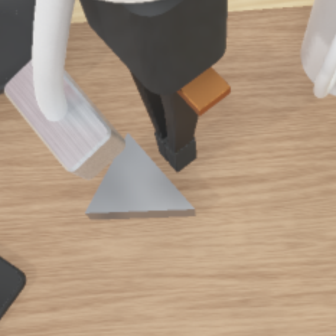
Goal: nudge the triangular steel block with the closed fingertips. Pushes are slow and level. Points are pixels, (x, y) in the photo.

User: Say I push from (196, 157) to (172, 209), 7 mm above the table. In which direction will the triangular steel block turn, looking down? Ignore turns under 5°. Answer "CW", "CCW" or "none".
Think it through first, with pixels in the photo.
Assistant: In the photo, it goes mostly down.
The center of mass is at (137, 188).
The push's line passes right of the center of mass.
Pushing down, right of the center of mass, turns it clockwise.
Answer: CW
